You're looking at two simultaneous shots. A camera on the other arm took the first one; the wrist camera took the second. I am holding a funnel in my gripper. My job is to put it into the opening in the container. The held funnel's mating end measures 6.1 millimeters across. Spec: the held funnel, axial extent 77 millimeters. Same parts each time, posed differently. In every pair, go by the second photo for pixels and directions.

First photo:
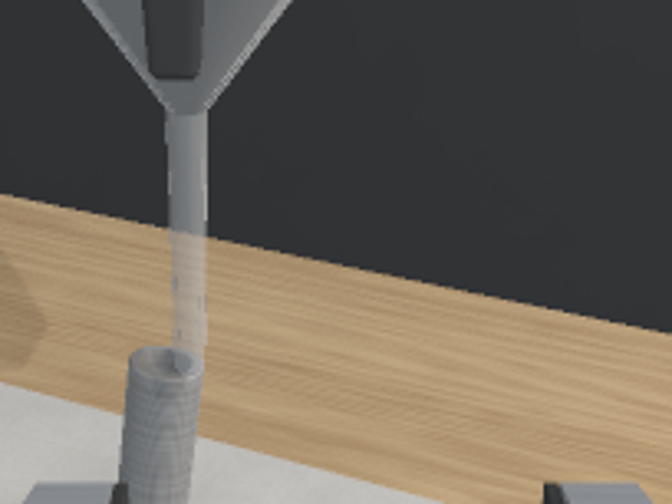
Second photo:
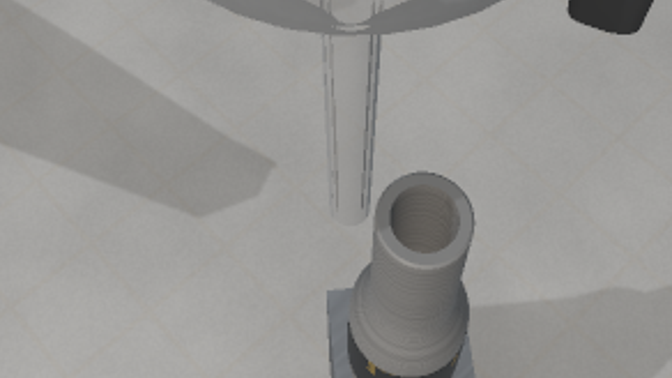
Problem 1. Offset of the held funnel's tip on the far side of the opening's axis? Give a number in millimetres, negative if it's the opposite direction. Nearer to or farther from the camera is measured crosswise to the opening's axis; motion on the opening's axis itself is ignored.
-1
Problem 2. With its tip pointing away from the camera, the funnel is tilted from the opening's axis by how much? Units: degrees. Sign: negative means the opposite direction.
-7
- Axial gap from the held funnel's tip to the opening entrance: 4 mm

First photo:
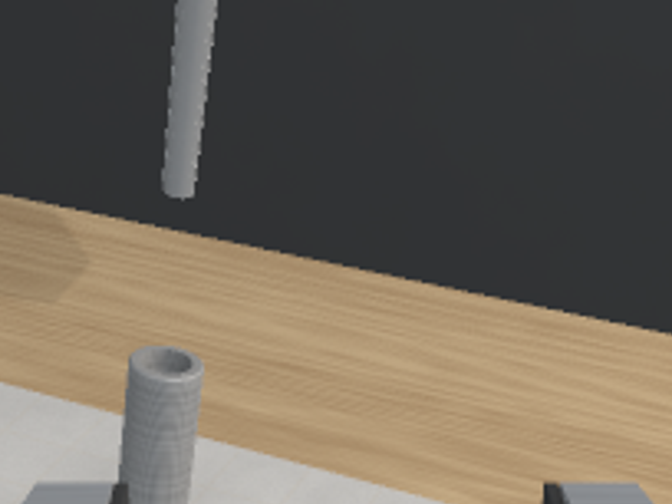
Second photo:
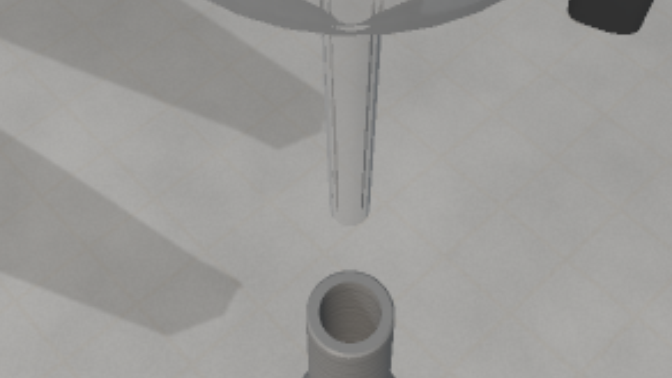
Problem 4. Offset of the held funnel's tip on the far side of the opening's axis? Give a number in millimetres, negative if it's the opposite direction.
1
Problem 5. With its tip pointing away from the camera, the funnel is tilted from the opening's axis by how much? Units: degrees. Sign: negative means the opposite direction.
0
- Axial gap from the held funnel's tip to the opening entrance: 30 mm
